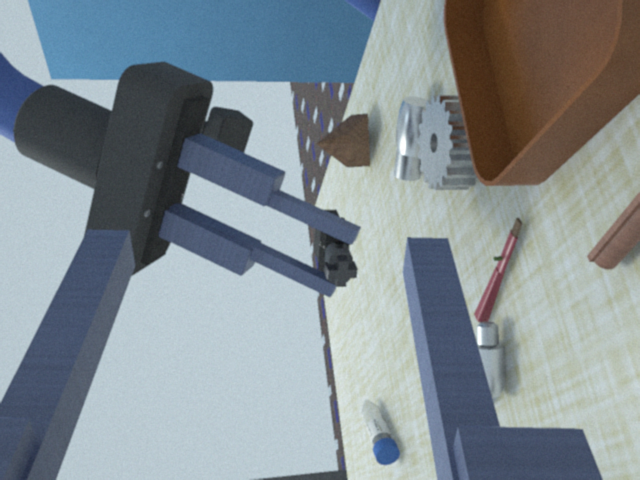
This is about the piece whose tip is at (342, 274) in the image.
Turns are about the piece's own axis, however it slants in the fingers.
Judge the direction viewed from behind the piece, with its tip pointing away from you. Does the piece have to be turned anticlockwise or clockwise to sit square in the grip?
Anticlockwise
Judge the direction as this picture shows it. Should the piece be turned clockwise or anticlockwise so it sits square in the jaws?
Clockwise
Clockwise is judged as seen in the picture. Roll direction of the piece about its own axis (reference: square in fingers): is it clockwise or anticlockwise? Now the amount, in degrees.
Anticlockwise, 16°
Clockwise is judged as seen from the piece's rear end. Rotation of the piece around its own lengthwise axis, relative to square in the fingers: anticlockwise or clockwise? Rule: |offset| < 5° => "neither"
Clockwise
